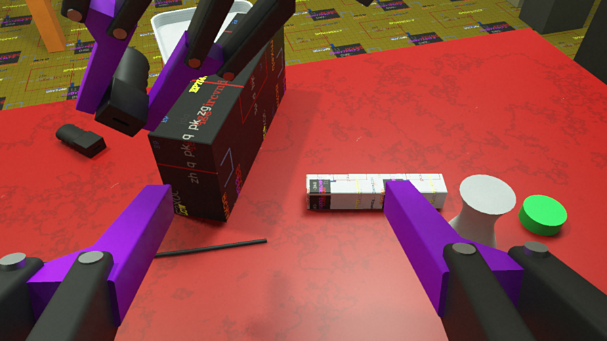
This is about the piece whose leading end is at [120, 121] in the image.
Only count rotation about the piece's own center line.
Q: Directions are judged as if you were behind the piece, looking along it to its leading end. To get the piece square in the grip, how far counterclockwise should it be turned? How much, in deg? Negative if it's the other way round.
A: -10
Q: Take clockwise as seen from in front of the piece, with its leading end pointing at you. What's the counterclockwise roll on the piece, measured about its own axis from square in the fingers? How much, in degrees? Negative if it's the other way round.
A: -10
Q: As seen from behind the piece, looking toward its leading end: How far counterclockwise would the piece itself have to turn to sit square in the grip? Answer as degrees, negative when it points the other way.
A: -10
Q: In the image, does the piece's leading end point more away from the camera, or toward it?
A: toward
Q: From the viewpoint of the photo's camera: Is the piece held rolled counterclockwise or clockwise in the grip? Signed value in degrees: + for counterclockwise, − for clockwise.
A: -10
